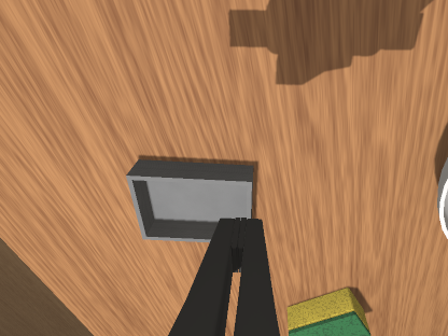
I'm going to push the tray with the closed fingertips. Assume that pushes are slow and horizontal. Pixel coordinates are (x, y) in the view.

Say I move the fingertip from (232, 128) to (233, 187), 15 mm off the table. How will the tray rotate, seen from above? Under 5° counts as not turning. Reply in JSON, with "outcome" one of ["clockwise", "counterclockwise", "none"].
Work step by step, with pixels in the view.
In the view, it goes mostly down.
The center of mass is at (197, 201).
The push's line passes right of the center of mass.
Pushing down, right of the center of mass, turns it clockwise.
Answer: {"outcome": "clockwise"}
